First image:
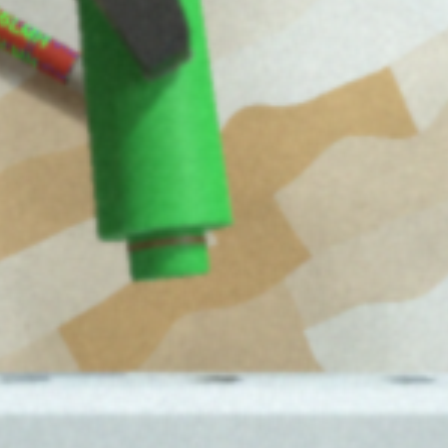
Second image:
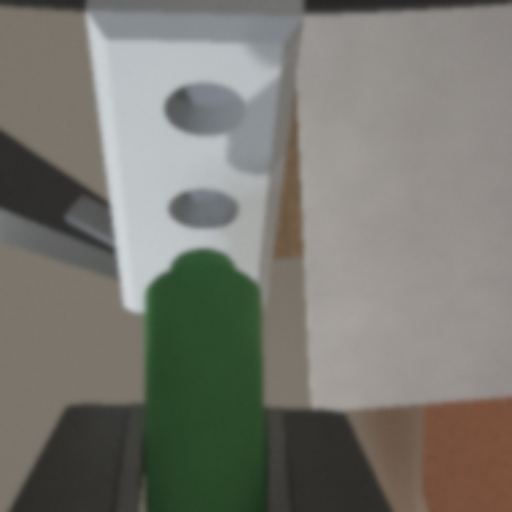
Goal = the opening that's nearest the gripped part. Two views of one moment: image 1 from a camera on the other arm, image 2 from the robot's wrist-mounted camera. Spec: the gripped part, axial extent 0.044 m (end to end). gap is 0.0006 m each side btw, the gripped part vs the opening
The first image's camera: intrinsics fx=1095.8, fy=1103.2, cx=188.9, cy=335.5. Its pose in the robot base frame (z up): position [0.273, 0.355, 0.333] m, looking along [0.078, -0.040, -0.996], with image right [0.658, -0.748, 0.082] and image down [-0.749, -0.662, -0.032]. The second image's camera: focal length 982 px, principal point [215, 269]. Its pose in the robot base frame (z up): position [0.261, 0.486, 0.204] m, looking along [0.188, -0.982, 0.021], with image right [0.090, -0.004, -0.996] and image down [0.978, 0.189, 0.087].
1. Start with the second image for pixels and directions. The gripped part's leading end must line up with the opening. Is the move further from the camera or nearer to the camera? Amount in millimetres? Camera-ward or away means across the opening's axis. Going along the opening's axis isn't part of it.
3.1 mm further
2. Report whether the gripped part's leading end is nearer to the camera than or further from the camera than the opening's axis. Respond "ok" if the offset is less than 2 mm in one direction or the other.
nearer
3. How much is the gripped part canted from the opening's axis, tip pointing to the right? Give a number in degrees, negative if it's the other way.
-2
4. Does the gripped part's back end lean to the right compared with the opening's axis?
yes
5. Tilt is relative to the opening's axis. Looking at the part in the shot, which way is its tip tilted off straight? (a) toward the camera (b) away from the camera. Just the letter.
b
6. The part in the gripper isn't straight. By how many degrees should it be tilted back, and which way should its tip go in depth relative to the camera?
7°, tip toward the camera
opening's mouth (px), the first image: [198, 379]
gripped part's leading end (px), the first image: [170, 277]
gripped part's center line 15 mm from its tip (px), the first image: [155, 145]
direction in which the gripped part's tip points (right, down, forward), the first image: [0.12, 0.99, 0.01]
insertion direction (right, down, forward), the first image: [0.00, 1.00, 0.05]
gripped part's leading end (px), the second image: [202, 267]
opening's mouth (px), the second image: [203, 209]
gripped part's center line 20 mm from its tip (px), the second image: [204, 398]
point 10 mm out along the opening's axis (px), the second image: [202, 270]
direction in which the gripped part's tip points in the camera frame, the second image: [-0.02, -0.80, 0.60]
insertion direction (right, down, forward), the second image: [0.02, -0.86, 0.51]
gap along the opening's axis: 11.5 mm
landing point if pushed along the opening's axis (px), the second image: [204, 197]
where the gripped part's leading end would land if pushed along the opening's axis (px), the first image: [170, 379]
